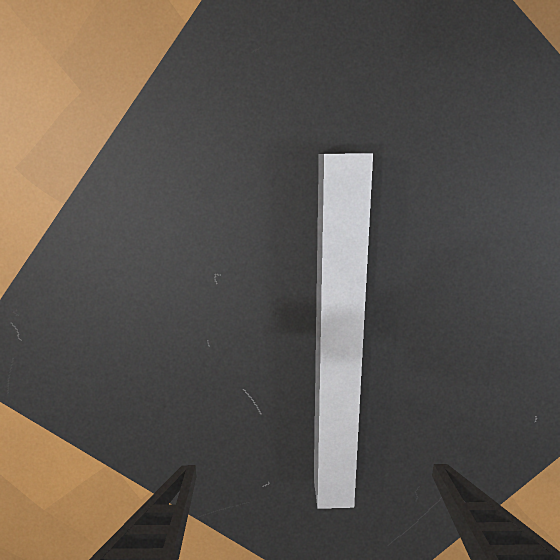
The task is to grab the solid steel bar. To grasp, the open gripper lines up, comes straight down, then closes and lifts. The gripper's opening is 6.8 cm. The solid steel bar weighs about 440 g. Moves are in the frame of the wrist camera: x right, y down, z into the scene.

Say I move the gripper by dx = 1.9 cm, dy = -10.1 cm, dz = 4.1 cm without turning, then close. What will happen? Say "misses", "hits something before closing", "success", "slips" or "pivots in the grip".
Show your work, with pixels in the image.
Open fingertips: [268, 159] and [443, 161]
Their height above the table: 1.3 cm
Way in: clear.
The fingers overlap it by 0.6 cm from their tips.
Width at the pads: 1.8 cm
Once gripped, the pads press on it head-on.
Weight: about 440 g
Center of mass: [338, 346], 8.2 cm horizontally from the middle of where it's gripped
That's more twist than the pads can resist.
Answer: pivots in the grip

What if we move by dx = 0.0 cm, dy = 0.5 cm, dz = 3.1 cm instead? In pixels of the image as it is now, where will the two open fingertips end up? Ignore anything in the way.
[213, 446] and [400, 445]

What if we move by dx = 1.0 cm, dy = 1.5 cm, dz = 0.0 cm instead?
[230, 524] and [467, 522]

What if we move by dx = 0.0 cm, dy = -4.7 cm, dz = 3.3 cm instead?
[214, 299] and [399, 300]

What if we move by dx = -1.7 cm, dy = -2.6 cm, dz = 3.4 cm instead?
[167, 357] and [351, 358]

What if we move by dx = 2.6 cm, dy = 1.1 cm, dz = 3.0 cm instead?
[286, 463] and [474, 462]
